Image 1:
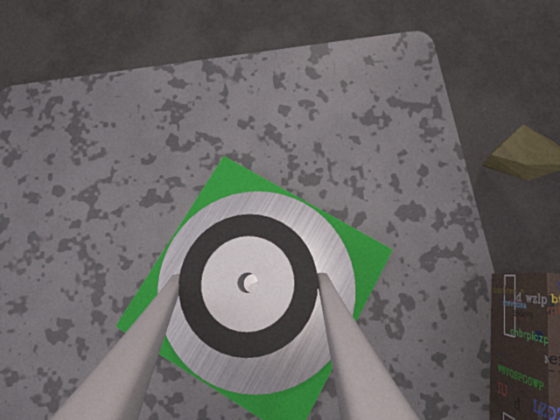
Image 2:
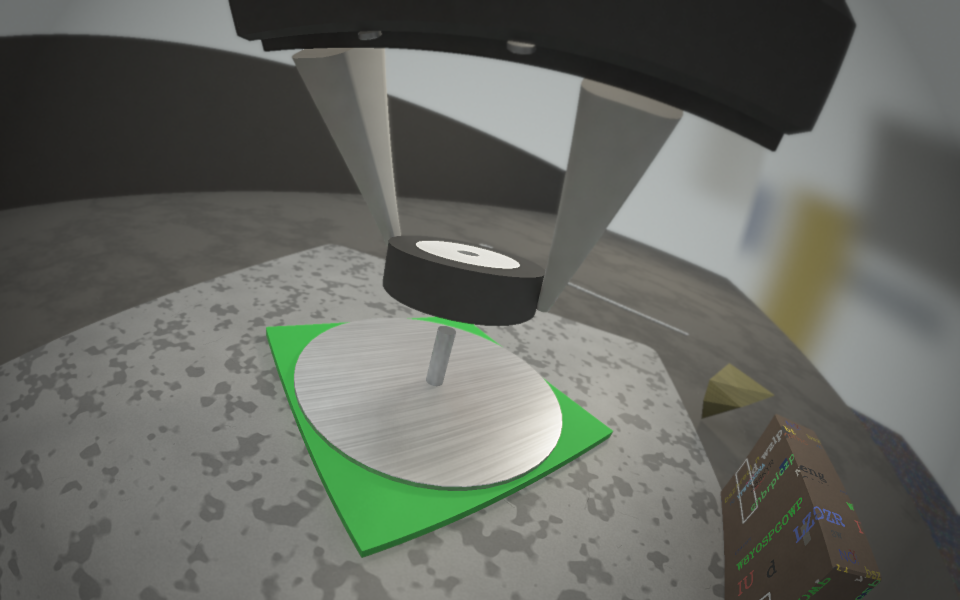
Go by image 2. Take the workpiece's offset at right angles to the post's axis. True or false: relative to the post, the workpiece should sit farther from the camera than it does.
False
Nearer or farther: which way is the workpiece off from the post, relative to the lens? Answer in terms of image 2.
Farther
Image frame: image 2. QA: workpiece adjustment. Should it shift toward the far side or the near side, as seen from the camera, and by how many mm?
Near side, 3 mm
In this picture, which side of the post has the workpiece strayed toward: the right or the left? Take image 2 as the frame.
It has strayed toward the right.
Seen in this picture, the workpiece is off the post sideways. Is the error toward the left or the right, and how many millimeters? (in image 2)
Toward the right, 1 mm
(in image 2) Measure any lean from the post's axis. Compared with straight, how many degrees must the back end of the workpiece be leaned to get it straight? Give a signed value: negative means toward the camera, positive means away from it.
-3°
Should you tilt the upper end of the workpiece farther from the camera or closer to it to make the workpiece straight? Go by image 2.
closer
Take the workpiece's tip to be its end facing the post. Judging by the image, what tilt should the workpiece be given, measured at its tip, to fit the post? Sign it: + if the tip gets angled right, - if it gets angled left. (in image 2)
-3°
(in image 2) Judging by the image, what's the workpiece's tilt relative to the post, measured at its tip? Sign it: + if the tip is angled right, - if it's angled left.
3°
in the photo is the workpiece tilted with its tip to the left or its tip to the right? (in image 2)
right
